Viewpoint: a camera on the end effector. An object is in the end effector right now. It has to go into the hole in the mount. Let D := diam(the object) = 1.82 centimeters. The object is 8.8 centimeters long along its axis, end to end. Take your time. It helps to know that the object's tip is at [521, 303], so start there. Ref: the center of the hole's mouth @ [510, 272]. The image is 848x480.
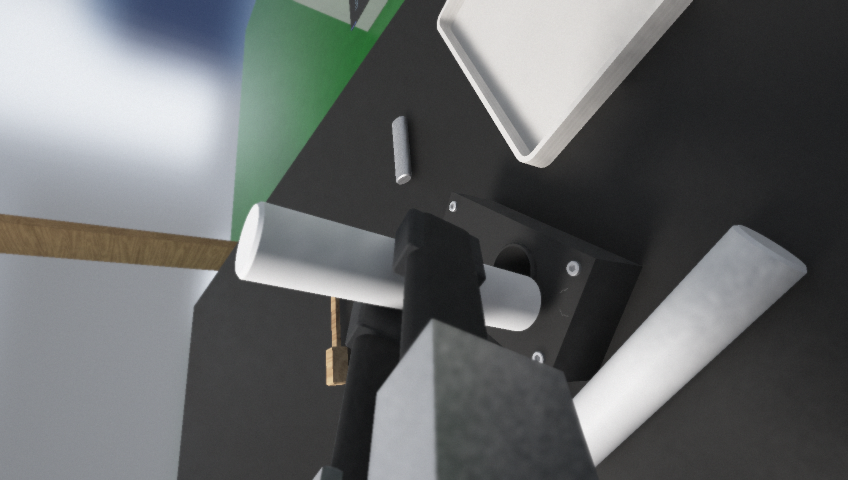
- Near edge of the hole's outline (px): [530, 273]
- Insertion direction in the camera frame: [0.83, 0.13, 0.54]
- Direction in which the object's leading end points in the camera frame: [0.82, 0.24, 0.52]
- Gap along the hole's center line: 4 mm
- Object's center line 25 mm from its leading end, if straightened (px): [461, 299]
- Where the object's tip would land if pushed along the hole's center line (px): [529, 304]
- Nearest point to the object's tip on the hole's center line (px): [502, 271]

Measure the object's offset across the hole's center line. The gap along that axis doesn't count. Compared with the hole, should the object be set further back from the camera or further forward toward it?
Further back

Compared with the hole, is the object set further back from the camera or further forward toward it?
Further forward

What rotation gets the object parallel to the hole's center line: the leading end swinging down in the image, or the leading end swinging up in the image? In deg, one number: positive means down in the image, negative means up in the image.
-7

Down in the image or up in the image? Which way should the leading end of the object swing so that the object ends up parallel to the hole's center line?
Up

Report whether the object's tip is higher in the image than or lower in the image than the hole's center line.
Lower

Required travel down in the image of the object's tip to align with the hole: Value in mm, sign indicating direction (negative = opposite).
-10
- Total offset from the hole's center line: 14 mm
